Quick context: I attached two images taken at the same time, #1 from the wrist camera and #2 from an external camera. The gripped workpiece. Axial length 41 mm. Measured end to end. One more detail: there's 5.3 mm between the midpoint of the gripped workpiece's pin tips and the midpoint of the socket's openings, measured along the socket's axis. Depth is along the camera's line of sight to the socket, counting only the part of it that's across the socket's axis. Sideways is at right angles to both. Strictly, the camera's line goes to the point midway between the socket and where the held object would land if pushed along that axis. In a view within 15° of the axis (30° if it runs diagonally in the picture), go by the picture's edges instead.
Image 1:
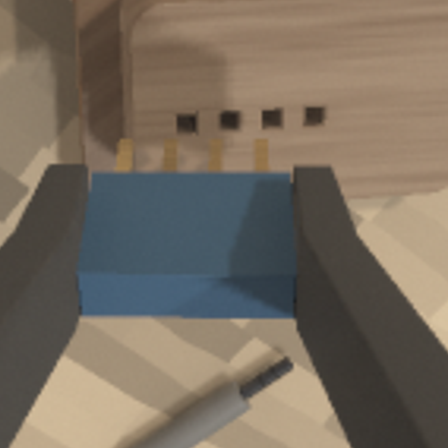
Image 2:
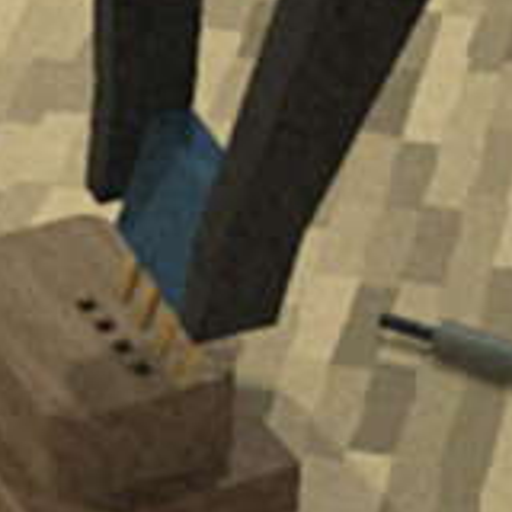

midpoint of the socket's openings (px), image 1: (250, 121)
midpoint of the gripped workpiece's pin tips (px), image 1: (193, 144)
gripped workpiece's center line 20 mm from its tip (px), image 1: (191, 213)
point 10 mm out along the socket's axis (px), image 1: (262, 140)
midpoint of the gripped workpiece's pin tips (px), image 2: (150, 340)
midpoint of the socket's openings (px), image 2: (115, 335)
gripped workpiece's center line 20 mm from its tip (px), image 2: (182, 257)
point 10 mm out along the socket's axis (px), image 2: (115, 291)
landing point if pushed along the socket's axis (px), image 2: (150, 363)
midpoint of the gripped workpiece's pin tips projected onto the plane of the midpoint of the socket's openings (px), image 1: (189, 133)
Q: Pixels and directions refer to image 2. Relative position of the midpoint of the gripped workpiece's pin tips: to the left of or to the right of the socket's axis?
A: right
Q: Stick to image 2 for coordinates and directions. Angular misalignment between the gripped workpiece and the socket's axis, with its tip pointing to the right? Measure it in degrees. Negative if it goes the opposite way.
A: -17
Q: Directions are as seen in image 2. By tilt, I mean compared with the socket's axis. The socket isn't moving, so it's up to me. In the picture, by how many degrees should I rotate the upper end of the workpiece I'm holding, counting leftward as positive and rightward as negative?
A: 17°
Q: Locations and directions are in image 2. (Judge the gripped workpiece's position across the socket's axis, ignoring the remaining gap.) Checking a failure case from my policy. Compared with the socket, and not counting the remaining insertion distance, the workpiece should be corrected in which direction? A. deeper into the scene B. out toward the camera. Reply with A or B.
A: A
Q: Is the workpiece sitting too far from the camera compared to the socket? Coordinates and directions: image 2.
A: No
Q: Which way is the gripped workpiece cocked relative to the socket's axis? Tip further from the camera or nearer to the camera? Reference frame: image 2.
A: further
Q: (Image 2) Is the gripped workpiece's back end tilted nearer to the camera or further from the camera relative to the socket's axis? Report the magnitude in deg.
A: 3° nearer
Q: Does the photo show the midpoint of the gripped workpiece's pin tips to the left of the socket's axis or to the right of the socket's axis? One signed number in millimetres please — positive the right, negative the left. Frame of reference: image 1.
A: -11.1
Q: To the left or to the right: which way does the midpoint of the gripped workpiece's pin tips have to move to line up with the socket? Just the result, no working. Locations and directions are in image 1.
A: right
